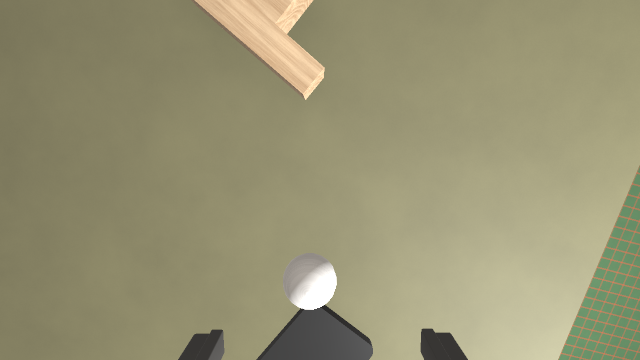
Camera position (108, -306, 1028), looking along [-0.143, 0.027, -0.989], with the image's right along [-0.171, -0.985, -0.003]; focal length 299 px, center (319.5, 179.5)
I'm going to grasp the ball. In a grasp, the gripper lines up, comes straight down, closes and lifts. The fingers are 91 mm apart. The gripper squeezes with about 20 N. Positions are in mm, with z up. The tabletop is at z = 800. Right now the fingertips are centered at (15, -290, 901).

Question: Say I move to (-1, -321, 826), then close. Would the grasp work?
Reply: No
